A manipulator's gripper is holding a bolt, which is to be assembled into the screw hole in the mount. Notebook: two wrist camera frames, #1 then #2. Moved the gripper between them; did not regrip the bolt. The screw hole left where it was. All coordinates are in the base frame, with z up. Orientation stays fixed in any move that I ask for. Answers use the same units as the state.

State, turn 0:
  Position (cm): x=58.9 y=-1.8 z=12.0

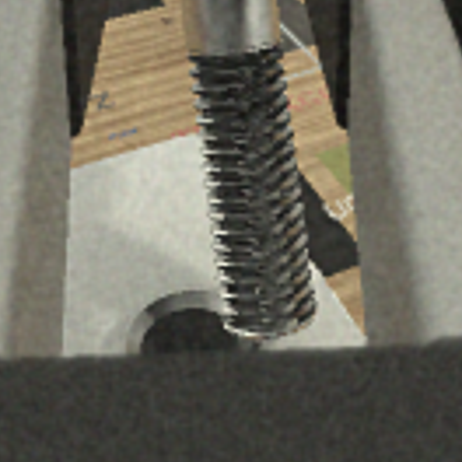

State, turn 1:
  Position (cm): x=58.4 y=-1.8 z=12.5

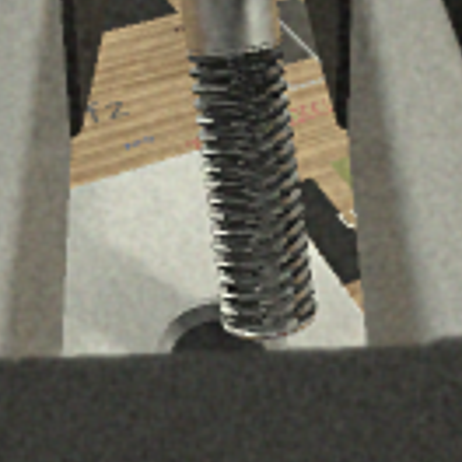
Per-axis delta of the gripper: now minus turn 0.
x=-0.5 y=0.0 z=0.5
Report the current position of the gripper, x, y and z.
x=58.4 y=-1.8 z=12.5
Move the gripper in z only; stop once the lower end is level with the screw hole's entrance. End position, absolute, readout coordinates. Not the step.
x=58.4 y=-1.8 z=11.6
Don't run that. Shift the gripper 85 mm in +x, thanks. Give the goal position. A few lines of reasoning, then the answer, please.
Now at x=58.4 y=-1.8 z=12.5
Move by x=8.5 y=0.0 z=0.0
x: 58.4 + 8.5 = 66.9
y: -1.8 + 0.0 = -1.8
z: 12.5 + 0.0 = 12.5
=> x=66.9 y=-1.8 z=12.5
